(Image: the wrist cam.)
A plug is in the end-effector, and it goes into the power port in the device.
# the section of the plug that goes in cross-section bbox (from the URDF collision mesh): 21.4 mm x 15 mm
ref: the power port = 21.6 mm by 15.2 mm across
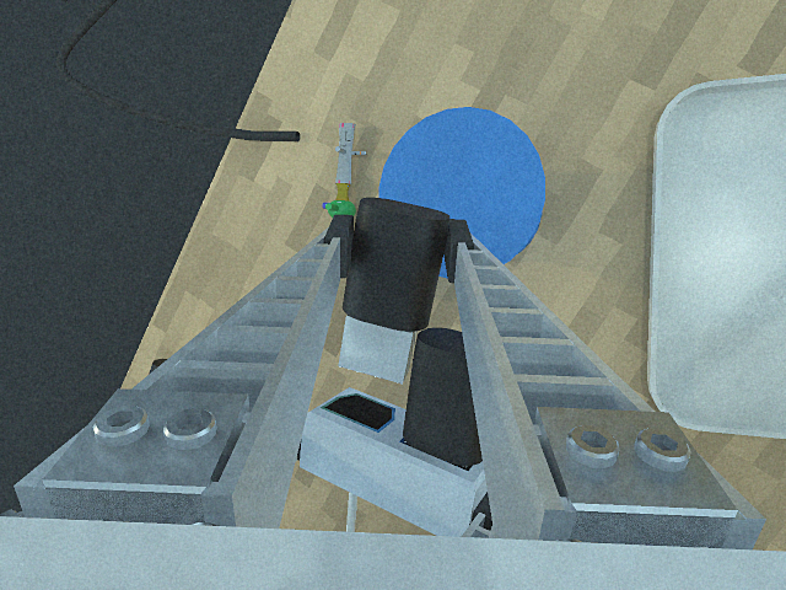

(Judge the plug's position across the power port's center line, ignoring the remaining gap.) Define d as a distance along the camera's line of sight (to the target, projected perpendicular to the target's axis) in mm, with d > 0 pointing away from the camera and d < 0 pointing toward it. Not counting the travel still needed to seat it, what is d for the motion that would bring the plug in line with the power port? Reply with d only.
4.7
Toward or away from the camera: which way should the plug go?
Away from the camera
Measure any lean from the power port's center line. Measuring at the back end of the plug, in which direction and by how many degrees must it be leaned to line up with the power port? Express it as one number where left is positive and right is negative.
+3°
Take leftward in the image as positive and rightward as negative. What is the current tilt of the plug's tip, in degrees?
3°
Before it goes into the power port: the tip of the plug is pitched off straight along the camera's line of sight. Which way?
Away from the lens
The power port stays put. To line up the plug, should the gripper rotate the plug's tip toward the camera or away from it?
Rotate the tip 3° toward the camera.
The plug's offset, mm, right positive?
2.9 mm
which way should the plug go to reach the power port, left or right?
left
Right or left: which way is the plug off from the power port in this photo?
It's off to the right.
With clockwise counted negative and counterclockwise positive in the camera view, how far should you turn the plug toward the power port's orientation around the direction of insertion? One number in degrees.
-17°
